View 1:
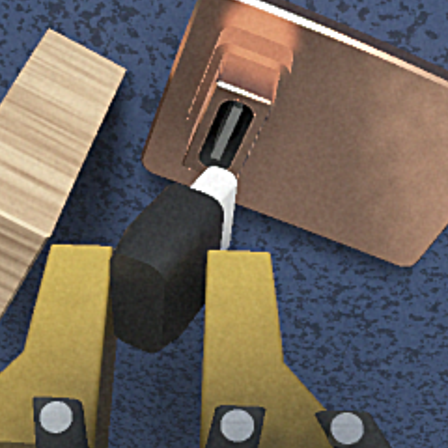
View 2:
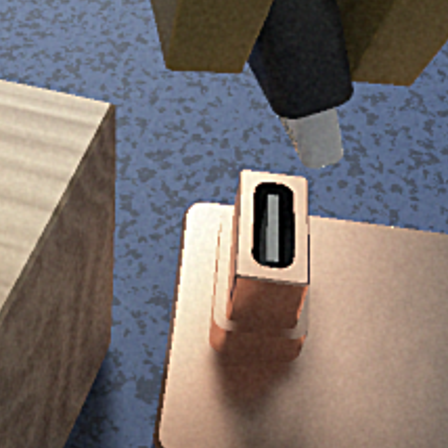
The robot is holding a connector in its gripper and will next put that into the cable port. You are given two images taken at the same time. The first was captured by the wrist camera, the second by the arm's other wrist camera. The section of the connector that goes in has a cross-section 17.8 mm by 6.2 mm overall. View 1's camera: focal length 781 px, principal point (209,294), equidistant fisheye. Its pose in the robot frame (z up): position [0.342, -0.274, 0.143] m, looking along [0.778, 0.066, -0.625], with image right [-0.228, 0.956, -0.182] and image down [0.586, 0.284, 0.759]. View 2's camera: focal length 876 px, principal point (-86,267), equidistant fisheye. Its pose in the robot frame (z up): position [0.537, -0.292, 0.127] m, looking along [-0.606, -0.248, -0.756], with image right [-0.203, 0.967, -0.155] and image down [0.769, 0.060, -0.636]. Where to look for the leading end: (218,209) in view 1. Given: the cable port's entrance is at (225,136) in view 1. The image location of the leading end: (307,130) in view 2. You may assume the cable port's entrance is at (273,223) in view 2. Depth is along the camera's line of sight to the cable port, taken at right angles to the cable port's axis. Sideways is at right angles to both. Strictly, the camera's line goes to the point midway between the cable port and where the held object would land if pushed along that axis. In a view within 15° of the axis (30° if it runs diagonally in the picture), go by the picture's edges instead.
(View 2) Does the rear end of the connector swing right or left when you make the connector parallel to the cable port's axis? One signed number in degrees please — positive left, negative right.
-18
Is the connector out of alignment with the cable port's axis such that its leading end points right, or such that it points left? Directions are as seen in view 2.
right
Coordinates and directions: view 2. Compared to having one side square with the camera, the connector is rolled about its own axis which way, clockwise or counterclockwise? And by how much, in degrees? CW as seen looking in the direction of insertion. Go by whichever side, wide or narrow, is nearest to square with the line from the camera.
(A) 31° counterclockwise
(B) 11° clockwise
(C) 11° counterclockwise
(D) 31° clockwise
C
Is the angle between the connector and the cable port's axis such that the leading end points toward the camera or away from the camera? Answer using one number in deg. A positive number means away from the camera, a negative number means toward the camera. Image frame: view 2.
0
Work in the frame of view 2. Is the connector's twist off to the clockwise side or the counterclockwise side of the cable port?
counterclockwise
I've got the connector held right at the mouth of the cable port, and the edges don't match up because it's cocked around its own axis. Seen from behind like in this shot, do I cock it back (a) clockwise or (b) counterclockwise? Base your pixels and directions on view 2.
a
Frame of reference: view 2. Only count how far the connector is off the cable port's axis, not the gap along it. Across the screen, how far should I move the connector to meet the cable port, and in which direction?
2.2 mm to the left
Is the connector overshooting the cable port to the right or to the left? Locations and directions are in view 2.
right
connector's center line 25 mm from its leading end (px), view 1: (148,290)
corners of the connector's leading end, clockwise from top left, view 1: (206,162), (238,173), (229,252), (199,241)
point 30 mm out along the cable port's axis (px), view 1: (195,245)
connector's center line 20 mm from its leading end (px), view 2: (281,10)
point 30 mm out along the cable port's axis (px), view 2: (303,73)
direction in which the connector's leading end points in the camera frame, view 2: [0.42, 0.68, 0.59]
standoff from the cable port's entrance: 19.9 mm
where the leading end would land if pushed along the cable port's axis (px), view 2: (287,225)
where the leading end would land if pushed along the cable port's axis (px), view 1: (235,140)
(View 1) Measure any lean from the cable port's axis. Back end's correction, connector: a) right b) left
a
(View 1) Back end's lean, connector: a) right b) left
b
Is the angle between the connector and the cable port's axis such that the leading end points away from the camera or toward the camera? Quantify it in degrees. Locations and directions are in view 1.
away, 6°
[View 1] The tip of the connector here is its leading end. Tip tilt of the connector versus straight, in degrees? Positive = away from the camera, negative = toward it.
+6°
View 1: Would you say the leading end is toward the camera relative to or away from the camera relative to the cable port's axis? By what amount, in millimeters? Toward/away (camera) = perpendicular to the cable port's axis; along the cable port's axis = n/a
away, 0.3 mm
